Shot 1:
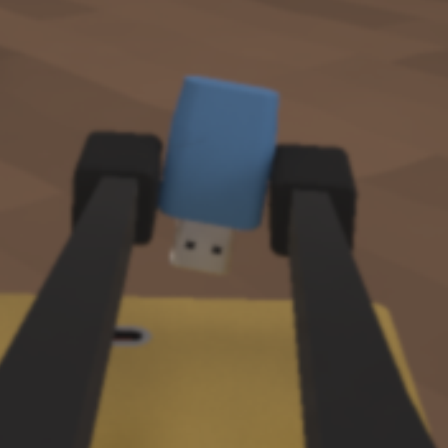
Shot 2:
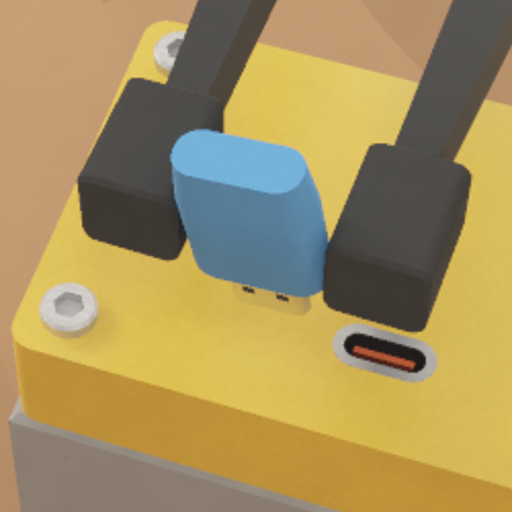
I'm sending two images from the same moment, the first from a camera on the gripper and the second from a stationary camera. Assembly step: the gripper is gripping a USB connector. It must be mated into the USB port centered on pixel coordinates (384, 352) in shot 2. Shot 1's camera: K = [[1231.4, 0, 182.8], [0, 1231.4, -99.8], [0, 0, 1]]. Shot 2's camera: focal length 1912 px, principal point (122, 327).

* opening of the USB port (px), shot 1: (109, 335)
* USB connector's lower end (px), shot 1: (199, 268)
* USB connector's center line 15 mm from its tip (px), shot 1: (218, 160)
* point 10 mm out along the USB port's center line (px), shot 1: (110, 265)
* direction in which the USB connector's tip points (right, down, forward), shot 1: [-0.17, 0.98, 0.03]
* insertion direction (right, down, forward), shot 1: [-0.02, 0.99, 0.13]
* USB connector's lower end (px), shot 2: (273, 300)
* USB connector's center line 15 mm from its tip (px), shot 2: (253, 221)
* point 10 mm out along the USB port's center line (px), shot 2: (394, 300)
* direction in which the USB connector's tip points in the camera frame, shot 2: [0.20, 0.49, 0.85]
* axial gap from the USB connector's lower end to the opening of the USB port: 8.5 mm
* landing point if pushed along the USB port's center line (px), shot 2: (269, 344)
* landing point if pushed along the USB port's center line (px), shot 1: (197, 327)
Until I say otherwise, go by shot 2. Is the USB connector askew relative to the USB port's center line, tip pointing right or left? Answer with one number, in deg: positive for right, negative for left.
9.6
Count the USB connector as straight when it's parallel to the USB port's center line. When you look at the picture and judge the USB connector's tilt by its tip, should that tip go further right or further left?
The tip should go further left.
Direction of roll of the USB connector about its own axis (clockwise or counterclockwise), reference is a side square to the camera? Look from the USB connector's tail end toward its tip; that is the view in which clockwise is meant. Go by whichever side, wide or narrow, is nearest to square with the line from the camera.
clockwise
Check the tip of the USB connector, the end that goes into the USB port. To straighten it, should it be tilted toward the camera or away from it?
Toward the camera
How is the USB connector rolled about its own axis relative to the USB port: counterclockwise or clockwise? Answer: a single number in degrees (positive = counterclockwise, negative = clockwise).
-2.4
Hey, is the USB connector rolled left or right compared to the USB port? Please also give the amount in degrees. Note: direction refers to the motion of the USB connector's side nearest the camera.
2.4° left
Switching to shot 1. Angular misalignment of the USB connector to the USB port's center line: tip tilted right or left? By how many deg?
8.7° left
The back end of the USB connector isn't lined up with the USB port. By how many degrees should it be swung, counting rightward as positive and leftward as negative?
-8.7°
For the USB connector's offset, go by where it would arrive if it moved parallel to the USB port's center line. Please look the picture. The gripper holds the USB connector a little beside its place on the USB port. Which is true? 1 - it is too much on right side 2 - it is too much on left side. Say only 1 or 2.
1
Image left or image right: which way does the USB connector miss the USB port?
Image right
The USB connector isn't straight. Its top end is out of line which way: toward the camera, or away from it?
away
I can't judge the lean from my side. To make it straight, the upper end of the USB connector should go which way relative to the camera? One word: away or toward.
toward
